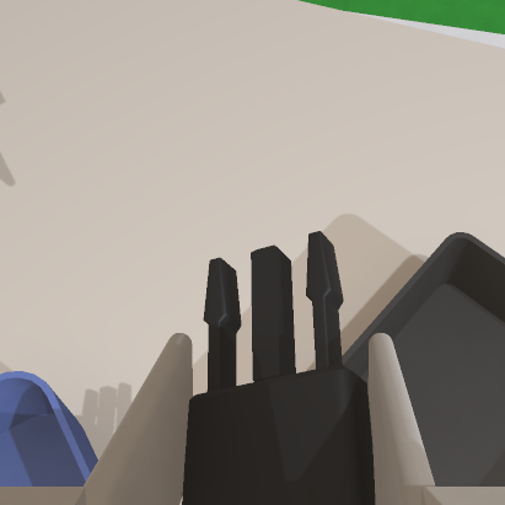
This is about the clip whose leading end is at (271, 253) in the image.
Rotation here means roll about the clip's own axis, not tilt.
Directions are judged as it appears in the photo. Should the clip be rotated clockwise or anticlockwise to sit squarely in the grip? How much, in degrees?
clockwise, 23.5 degrees

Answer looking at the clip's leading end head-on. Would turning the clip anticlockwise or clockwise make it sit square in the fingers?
anticlockwise

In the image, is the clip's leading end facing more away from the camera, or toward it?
away

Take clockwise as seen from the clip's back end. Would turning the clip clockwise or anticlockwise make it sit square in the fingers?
clockwise
